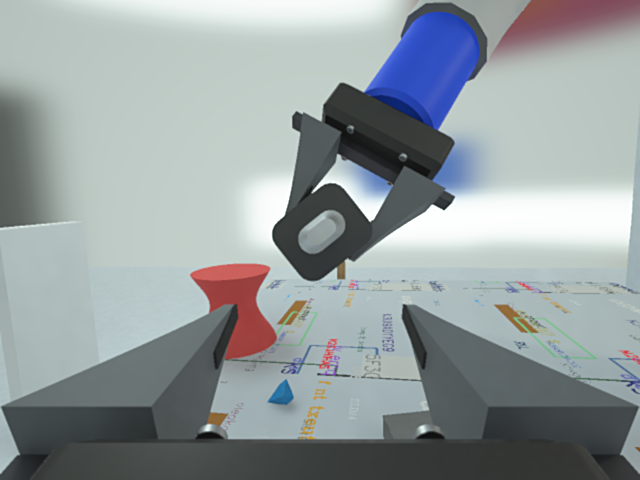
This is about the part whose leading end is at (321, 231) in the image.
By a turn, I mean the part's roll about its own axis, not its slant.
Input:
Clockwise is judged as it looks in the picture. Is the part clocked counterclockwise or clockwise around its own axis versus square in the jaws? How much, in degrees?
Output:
Clockwise, 21 degrees
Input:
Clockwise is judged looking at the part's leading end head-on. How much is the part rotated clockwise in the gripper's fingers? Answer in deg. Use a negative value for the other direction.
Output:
+21
